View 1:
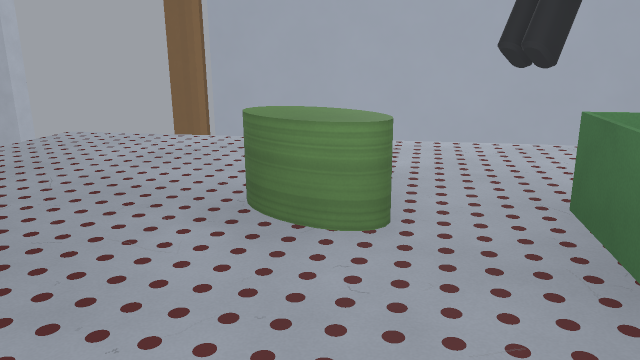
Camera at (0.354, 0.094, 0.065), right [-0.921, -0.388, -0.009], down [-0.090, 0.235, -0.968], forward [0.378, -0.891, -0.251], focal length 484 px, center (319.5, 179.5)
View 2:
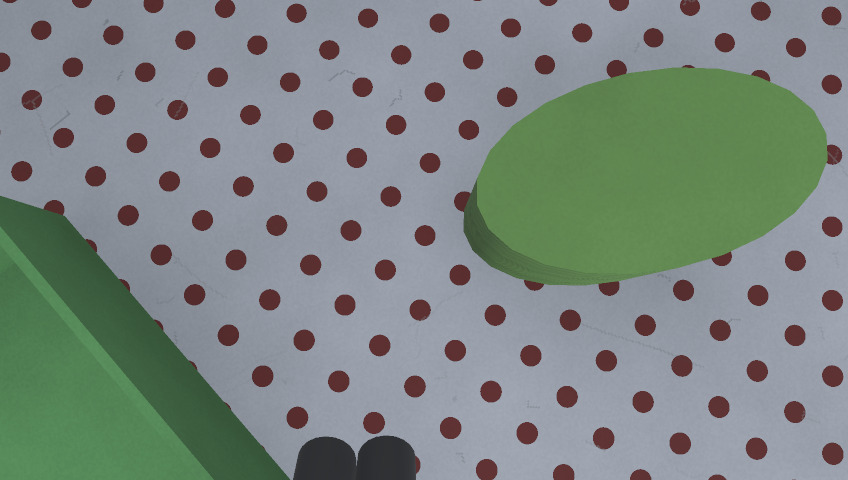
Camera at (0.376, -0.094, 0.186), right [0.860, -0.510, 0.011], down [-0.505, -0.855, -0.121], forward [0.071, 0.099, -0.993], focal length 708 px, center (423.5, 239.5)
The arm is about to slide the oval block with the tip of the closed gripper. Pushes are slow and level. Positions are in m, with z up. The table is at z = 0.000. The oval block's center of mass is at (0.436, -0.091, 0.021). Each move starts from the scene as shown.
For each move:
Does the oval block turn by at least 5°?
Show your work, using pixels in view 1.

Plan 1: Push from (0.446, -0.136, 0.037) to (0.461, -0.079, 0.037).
Center of mass: (313, 161)
Path: (329, 111) to (244, 124)
Looking along the push, its line passes 0.022 m right of the center of mass.
Pushing on the right turns it counterclockwise.
Answer: Yes

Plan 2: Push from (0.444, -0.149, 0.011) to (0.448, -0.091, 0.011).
Center of mass: (313, 161)
Path: (342, 157) to (287, 181)
Looking along the push, its line passes 0.013 m right of the center of mass.
Pushing on the right turns it counterclockwise.
Answer: Yes

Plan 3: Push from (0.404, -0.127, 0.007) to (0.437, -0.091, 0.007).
Center of mass: (313, 161)
Path: (403, 179) to (309, 192)
Looking along the push, its line passes 0.001 m right of the center of mass.
That leaves almost no lever to turn it.
Answer: No

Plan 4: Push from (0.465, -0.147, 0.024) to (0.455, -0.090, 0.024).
Center of mass: (313, 161)
Path: (304, 132) to (270, 152)
Looking along the push, its line passes 0.019 m right of the center of mass.
Pushing on the right turns it counterclockwise.
Answer: Yes
